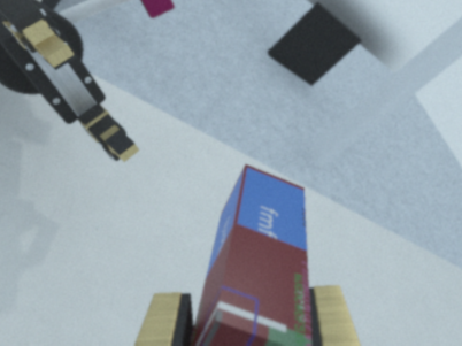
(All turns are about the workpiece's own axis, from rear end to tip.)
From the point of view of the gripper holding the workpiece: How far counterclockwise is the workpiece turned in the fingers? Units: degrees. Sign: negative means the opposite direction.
-25

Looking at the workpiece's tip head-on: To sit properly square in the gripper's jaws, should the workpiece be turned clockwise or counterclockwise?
Clockwise
